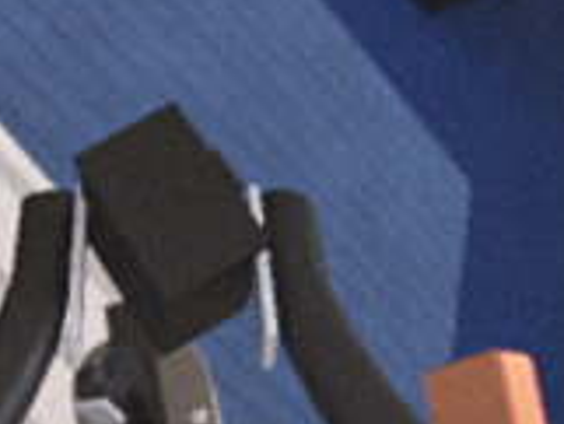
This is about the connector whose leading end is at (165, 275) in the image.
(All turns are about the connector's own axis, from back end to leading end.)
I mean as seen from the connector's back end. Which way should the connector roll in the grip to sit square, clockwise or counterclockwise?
Clockwise
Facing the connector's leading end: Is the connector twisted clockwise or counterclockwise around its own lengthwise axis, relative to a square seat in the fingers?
Clockwise
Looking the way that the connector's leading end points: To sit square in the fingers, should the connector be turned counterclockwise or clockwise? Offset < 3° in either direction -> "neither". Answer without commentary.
Clockwise
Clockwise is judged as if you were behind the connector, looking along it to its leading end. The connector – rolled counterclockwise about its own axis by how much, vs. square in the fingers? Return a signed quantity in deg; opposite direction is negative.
31.6
